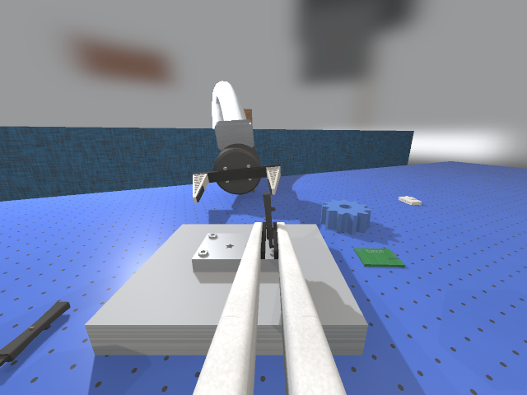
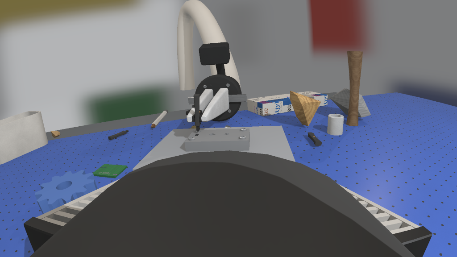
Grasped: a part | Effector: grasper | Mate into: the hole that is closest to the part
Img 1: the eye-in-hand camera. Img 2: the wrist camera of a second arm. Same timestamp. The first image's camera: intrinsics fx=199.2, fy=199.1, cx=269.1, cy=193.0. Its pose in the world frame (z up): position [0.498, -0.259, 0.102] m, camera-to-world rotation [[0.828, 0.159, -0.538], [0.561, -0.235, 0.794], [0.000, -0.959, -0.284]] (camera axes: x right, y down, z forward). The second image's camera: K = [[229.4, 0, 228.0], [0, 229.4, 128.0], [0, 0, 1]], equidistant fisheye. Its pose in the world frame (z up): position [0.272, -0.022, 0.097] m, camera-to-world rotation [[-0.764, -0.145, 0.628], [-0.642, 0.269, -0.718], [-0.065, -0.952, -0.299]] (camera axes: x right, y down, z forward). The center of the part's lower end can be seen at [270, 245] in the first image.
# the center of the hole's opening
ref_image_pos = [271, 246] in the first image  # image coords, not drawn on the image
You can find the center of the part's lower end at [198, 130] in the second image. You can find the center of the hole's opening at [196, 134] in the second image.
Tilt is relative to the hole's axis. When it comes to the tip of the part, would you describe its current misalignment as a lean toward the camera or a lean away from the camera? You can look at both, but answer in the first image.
Toward

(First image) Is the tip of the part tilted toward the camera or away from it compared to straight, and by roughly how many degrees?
Toward the camera, 5°

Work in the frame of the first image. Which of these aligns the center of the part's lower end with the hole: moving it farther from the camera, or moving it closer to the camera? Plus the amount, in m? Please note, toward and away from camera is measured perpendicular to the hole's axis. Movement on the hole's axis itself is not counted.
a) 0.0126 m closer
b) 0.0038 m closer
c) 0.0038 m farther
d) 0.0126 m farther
c

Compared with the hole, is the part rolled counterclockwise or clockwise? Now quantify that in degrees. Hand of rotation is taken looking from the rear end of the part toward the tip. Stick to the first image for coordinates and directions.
Hard to tell from this view: somewhere between 25 degrees clockwise and 31 degrees counterclockwise. A closer look or another angle would help.

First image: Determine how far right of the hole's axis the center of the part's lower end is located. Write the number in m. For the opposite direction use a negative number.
-0.0006

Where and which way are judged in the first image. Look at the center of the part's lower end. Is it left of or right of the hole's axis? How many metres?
Left, 0.0006 m
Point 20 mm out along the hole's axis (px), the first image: [272, 219]
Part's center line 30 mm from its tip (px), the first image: [267, 201]
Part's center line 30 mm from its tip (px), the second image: [196, 100]
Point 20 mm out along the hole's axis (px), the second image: [194, 114]
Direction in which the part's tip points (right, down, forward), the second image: [-0.01, 0.92, 0.39]
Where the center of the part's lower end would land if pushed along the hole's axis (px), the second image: [198, 133]
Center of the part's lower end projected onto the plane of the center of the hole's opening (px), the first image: [270, 249]
